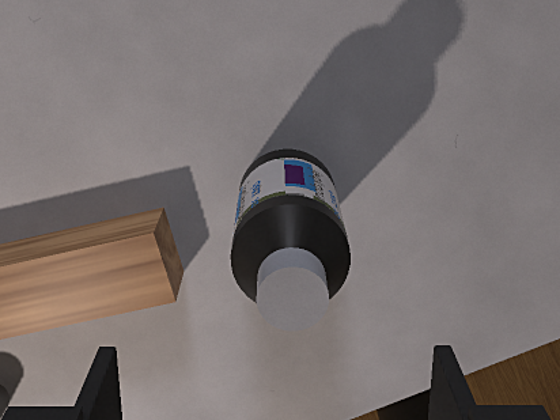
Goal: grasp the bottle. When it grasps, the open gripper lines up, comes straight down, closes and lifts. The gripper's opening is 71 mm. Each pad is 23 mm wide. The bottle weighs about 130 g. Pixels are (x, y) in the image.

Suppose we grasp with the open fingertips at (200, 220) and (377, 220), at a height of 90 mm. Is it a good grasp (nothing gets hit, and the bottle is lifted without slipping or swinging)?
No.
